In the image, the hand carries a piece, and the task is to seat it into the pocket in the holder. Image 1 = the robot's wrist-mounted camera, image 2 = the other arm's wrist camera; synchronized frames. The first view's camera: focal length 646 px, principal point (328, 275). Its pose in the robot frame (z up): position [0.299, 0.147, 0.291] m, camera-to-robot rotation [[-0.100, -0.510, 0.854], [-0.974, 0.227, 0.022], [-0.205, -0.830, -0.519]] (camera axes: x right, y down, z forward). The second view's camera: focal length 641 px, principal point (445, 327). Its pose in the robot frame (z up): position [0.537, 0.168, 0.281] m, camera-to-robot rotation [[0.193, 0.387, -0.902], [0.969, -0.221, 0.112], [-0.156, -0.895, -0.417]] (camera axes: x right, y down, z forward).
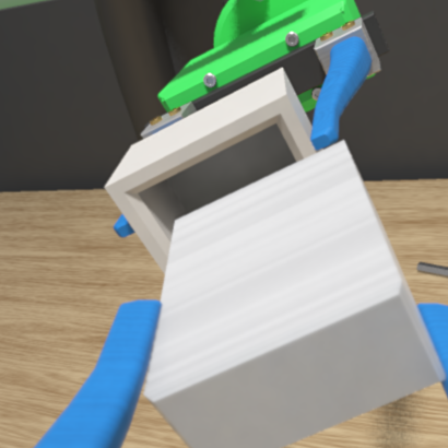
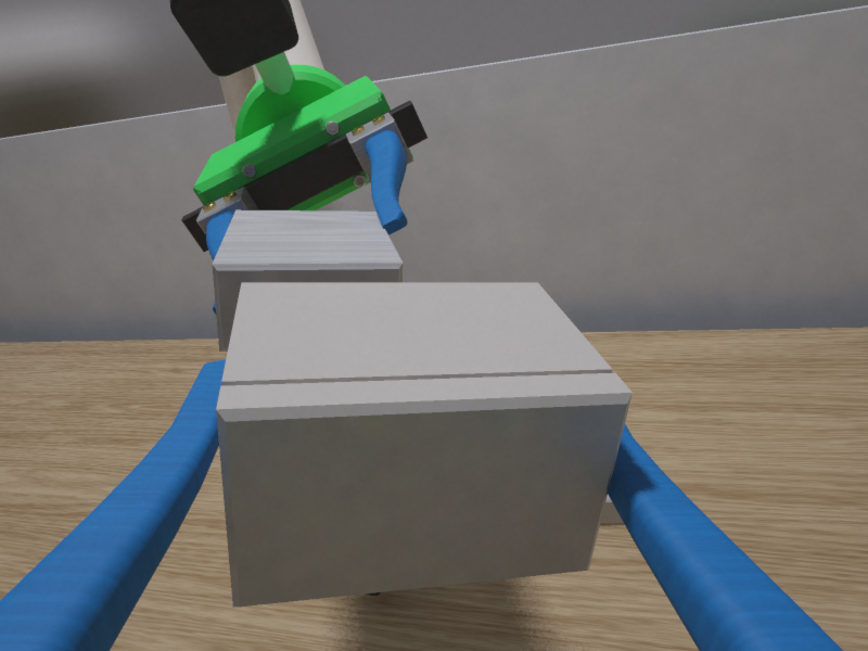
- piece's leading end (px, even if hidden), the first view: (278, 216)
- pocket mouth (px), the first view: (225, 195)
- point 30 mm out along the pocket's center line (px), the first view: (217, 249)
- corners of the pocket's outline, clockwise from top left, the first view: (136, 196), (276, 125), (312, 194), (178, 259)
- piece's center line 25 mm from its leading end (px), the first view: (286, 282)
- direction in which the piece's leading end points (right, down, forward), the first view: [-0.12, -0.52, 0.85]
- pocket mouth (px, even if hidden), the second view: (392, 362)
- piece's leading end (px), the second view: (311, 308)
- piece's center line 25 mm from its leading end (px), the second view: (309, 271)
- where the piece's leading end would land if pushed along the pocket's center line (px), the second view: (314, 371)
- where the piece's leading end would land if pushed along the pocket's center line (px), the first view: (276, 176)

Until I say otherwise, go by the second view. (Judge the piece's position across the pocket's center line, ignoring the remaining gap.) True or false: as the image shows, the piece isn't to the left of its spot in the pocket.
False

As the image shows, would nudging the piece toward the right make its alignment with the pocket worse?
No

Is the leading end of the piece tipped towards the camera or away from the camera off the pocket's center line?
towards

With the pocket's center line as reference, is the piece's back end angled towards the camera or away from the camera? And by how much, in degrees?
5 degrees away

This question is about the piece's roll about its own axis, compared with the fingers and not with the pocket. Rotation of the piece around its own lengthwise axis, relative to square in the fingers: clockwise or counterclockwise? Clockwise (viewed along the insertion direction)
counterclockwise
